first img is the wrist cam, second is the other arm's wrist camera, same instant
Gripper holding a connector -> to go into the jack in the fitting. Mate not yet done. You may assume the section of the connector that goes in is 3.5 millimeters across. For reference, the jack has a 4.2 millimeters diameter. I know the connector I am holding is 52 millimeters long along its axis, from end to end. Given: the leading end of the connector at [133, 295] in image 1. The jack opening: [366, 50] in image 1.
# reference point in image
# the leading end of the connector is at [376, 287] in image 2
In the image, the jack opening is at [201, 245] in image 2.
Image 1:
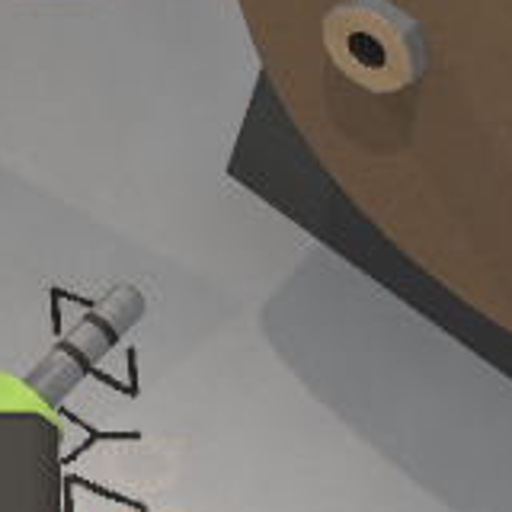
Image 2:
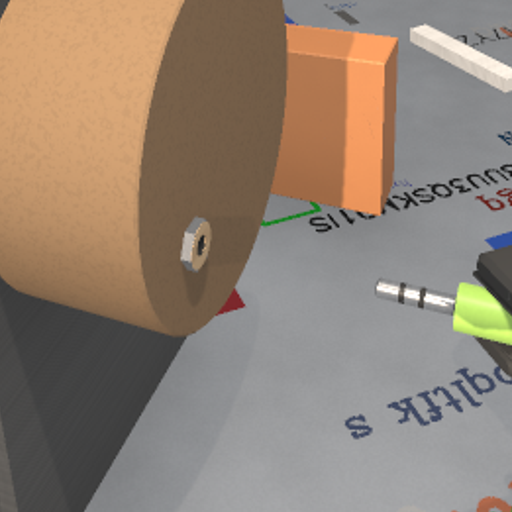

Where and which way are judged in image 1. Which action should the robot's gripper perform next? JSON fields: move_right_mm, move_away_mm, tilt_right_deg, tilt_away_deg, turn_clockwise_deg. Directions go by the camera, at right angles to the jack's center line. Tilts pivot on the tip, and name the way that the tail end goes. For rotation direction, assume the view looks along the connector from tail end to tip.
{"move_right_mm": 0.0, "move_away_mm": 0.0, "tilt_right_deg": 0, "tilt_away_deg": 0, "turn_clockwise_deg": 0}
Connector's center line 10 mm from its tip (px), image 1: [56, 374]
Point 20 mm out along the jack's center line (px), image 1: [233, 190]
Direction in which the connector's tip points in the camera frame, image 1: [0.67, -0.68, 0.31]
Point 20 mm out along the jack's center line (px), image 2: [300, 269]
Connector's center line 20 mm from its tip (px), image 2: [494, 314]
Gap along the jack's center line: 33.9 mm
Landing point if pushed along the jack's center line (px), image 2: [201, 245]
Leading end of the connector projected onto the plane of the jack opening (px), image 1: [366, 49]
